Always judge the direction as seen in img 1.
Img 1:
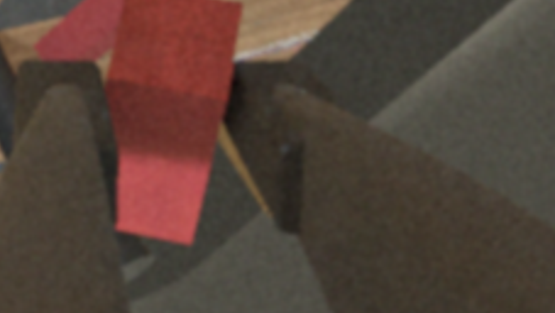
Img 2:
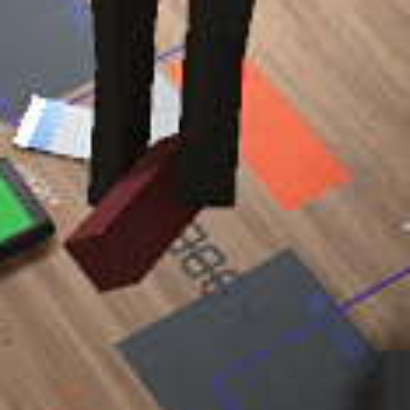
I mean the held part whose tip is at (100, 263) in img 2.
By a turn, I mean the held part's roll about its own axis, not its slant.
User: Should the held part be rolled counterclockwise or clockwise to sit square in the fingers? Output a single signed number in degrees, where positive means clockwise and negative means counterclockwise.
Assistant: -13
